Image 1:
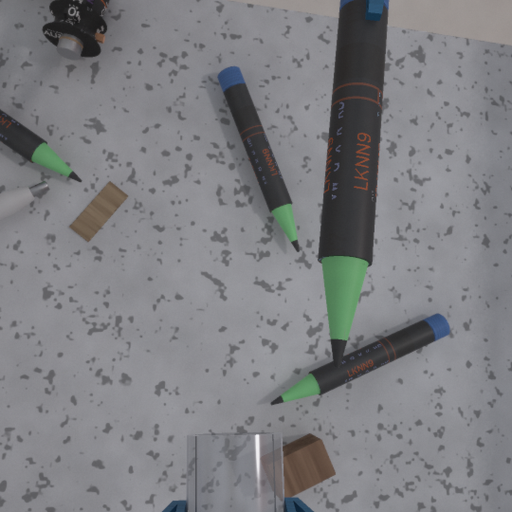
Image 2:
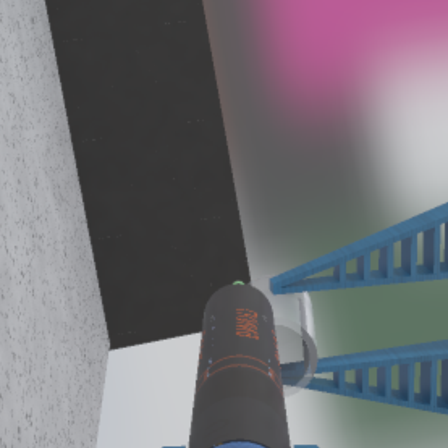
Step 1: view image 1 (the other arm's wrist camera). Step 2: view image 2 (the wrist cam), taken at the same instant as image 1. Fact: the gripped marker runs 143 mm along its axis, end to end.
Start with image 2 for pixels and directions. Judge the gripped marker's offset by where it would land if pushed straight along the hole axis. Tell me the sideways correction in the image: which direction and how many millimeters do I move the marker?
Right, 11.5 mm
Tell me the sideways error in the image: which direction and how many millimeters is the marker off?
Left, 11.5 mm
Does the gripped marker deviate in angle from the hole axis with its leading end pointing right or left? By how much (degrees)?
Left, 2 deg
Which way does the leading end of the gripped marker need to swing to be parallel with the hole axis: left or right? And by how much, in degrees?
Right, 2 deg
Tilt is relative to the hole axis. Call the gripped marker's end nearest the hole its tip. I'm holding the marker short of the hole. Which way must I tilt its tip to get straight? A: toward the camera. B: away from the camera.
A
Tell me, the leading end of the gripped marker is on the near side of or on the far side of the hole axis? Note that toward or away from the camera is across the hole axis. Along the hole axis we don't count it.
Near side
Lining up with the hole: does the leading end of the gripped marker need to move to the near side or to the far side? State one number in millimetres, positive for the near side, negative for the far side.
-32.5
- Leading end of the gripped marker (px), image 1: (336, 367)
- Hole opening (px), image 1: (234, 433)
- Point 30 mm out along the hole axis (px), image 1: (232, 330)
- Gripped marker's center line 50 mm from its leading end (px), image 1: (348, 217)
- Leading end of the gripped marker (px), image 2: (238, 283)
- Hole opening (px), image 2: (274, 358)
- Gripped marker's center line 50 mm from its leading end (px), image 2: (238, 337)
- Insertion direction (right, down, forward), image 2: [0.02, -0.15, 0.99]
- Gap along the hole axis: 19.2 mm
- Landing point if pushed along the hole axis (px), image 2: (240, 259)
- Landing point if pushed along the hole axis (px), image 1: (340, 430)
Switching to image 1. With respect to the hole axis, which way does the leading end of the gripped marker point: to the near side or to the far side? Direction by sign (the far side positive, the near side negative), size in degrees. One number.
1
